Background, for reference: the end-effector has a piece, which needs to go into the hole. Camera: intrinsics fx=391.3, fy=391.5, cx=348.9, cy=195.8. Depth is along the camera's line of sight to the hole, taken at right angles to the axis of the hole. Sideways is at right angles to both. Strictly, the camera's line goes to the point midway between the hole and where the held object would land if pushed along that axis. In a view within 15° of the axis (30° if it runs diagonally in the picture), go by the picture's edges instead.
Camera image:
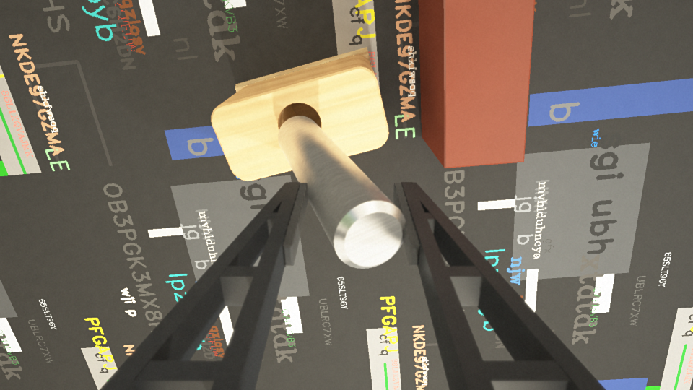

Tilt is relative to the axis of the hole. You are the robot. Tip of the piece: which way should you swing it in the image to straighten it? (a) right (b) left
a

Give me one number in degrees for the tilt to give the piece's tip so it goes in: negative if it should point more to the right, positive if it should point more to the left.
-16°

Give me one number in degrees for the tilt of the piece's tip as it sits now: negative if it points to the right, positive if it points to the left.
+16°

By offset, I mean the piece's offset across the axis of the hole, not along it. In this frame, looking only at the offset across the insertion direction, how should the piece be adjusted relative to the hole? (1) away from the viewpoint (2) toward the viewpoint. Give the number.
2

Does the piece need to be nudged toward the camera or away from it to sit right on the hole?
Toward it

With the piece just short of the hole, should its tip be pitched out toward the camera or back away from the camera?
Out toward the camera
